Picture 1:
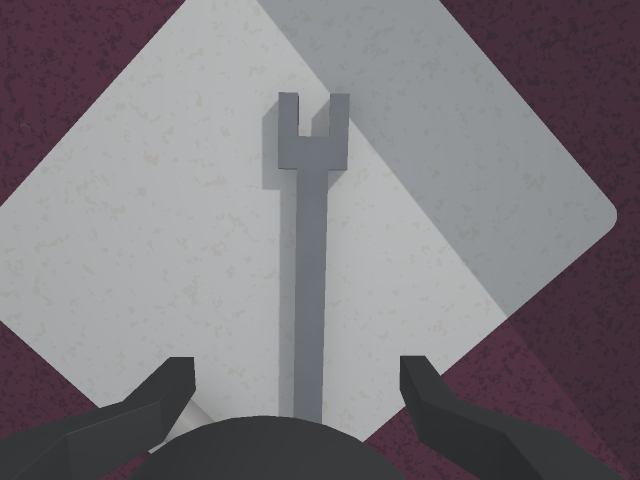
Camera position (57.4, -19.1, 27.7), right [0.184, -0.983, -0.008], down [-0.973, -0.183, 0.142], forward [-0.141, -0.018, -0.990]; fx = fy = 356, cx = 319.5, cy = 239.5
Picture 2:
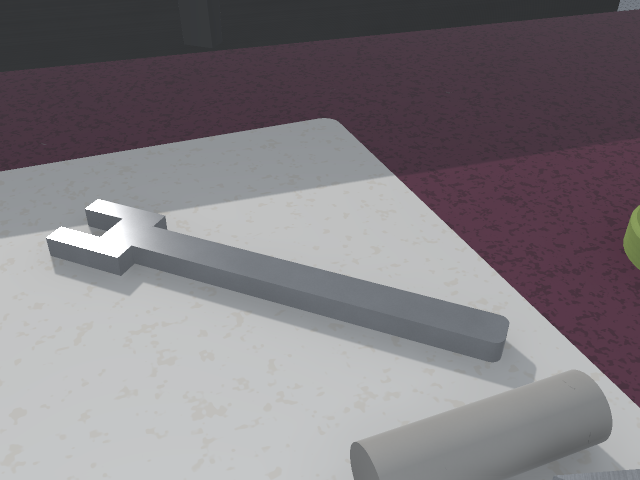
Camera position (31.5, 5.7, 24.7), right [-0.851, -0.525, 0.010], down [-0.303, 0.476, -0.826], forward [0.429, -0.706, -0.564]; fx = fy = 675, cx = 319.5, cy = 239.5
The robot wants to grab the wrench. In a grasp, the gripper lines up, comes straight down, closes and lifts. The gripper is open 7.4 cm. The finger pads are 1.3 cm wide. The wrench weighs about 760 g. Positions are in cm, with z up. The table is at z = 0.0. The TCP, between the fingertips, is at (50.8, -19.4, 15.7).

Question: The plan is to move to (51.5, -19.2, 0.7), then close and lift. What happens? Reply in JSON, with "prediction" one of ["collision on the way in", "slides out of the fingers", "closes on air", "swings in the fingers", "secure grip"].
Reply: {"prediction": "secure grip"}
